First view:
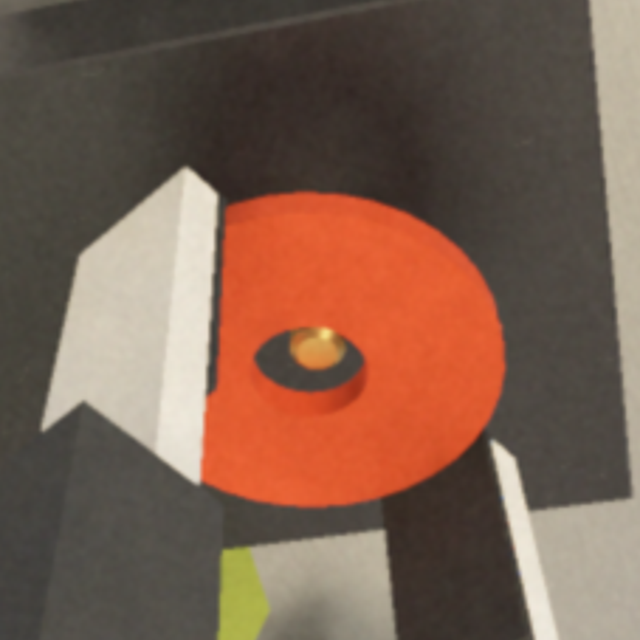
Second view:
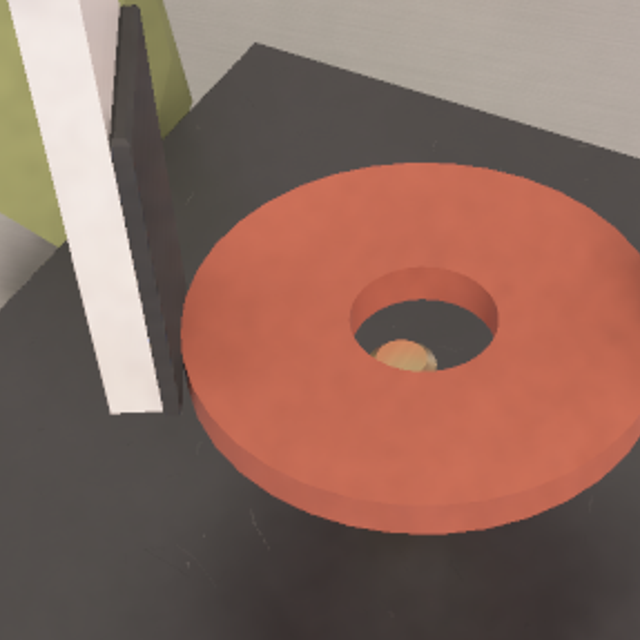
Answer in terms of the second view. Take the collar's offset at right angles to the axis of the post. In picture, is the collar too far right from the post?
Yes
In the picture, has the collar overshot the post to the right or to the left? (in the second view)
It has overshot to the right.
